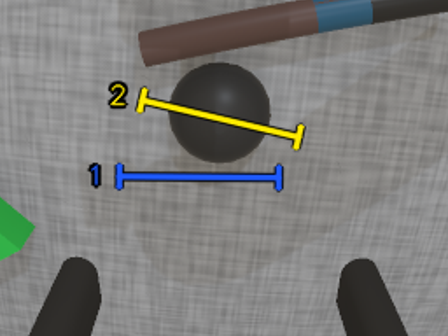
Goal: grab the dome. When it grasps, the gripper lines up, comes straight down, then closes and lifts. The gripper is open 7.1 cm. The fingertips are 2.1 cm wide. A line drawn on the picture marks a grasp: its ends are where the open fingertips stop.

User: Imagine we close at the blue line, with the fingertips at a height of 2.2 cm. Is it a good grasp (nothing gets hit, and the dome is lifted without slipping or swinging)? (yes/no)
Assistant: no
